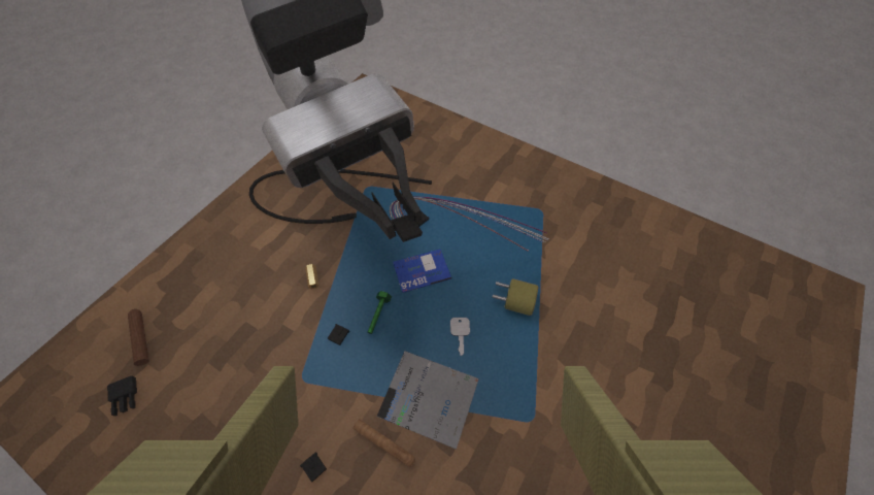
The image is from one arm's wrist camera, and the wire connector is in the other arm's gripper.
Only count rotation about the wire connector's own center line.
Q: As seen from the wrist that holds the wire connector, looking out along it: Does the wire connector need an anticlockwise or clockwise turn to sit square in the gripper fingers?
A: Clockwise
